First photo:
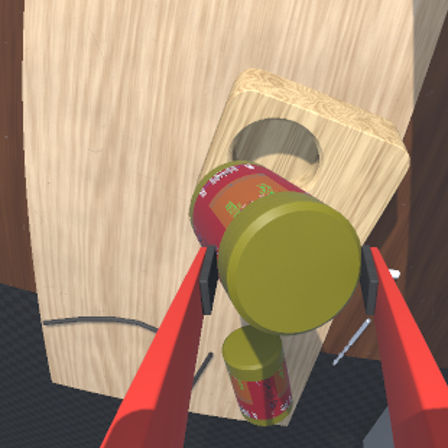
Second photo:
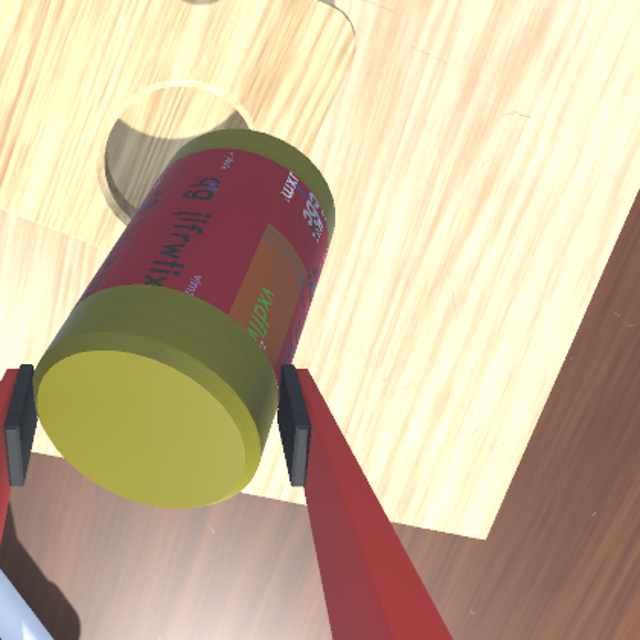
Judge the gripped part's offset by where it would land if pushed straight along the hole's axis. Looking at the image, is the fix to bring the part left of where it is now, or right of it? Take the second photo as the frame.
The fix is to bring it left.
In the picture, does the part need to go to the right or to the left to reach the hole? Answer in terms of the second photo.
It needs to go to the left.
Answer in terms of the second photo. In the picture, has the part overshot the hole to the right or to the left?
It has overshot to the right.
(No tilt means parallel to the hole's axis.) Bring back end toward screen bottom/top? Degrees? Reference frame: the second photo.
Toward screen top, 17°
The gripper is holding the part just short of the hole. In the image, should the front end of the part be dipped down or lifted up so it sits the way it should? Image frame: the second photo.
down
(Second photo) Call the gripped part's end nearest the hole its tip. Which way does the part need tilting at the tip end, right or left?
Left
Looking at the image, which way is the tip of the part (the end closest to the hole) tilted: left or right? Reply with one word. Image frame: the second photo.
right
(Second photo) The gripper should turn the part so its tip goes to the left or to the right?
So the tip goes to the left.
